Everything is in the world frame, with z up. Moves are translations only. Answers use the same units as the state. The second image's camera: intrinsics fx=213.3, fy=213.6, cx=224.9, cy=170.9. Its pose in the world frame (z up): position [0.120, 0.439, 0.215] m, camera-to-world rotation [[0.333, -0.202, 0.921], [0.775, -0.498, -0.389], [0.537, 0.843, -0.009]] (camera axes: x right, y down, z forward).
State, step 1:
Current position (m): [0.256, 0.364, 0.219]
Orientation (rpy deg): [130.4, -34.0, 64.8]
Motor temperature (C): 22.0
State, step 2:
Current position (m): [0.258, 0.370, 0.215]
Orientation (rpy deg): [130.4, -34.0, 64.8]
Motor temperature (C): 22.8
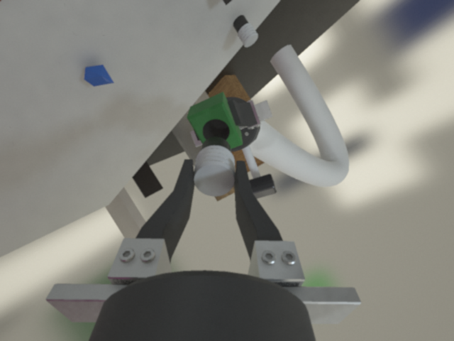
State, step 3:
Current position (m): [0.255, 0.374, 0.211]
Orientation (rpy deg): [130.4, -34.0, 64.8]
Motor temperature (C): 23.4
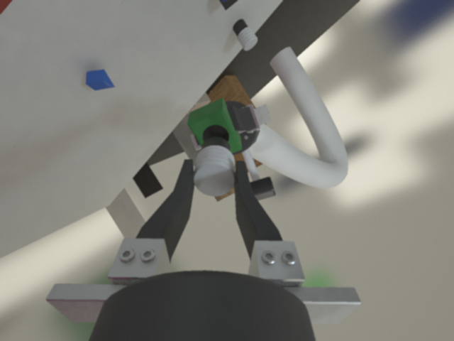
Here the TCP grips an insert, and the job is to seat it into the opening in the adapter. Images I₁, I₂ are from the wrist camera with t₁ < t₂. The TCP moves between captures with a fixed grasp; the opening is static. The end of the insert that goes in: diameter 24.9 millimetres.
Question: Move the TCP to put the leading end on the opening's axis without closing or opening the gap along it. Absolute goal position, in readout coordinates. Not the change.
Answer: [0.256, 0.371, 0.213]

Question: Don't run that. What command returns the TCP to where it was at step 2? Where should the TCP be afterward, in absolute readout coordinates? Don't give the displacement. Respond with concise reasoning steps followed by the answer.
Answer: Now at [0.255, 0.374, 0.211]
Move by [0.003, -0.004, 0.004]
x: 0.255 + 0.003 = 0.258
y: 0.374 - 0.004 = 0.370
z: 0.211 + 0.004 = 0.215
Answer: [0.258, 0.370, 0.215]
